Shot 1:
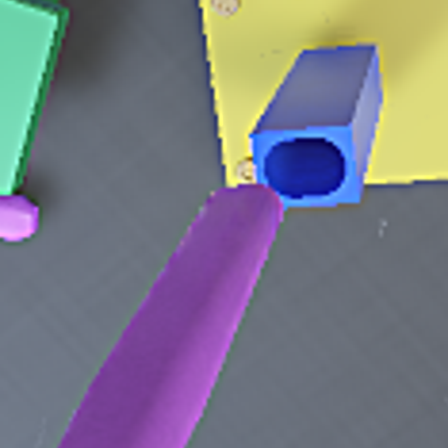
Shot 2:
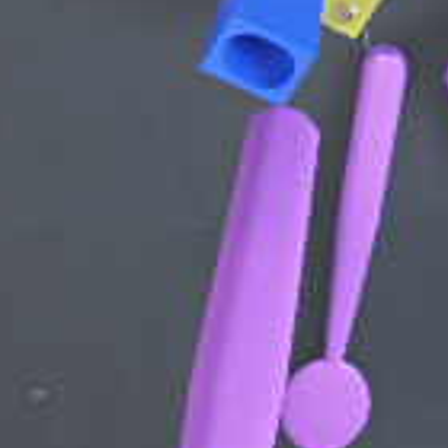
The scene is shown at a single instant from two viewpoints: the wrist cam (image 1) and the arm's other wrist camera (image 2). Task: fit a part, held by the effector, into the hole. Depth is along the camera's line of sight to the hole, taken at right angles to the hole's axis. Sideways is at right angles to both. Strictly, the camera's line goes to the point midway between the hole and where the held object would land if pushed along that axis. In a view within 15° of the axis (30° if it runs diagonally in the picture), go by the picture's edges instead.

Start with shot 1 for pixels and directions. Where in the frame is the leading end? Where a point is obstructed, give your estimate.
(248,202)
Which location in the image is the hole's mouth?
(304,168)
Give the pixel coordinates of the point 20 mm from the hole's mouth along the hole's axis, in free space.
(287,211)
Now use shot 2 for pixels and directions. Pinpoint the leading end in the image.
(285,119)
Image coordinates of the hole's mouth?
(257,61)
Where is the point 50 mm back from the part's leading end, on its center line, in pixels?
(246,339)
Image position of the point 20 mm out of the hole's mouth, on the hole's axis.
(242,127)
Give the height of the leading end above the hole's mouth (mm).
13.4 mm
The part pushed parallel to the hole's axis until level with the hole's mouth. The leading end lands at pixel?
(293,76)
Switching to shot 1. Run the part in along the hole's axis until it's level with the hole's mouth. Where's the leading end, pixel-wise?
(262,173)
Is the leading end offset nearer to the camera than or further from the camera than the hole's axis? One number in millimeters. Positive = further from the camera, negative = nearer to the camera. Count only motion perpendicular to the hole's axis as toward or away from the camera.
3.8
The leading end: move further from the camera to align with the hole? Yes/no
no
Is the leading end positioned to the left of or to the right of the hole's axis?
left
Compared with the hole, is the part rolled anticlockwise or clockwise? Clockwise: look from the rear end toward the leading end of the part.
anticlockwise
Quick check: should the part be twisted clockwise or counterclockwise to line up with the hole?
clockwise
